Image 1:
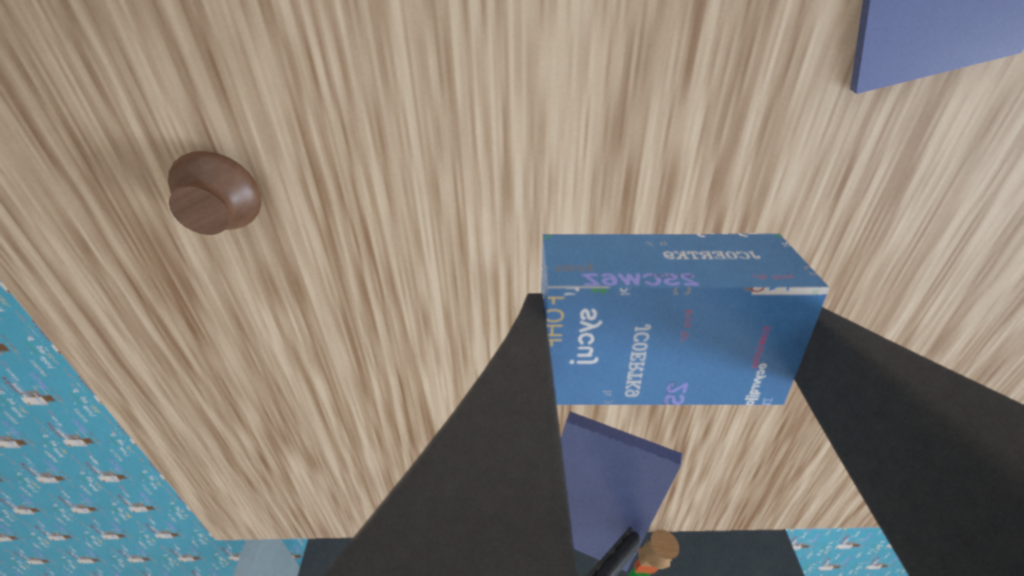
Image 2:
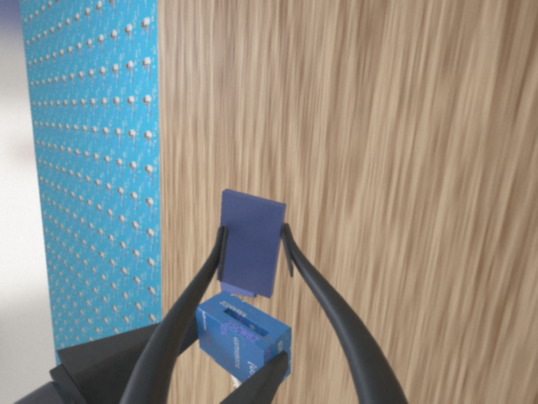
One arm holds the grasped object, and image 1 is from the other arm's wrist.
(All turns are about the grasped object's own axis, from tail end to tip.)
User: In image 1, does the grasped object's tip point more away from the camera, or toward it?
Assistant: Toward
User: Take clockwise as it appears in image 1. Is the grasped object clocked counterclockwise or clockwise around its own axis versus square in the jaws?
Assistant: Counterclockwise
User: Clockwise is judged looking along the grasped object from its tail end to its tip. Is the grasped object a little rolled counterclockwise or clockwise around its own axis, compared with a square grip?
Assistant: Clockwise
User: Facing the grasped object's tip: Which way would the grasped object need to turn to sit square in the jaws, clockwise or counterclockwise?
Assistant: Clockwise
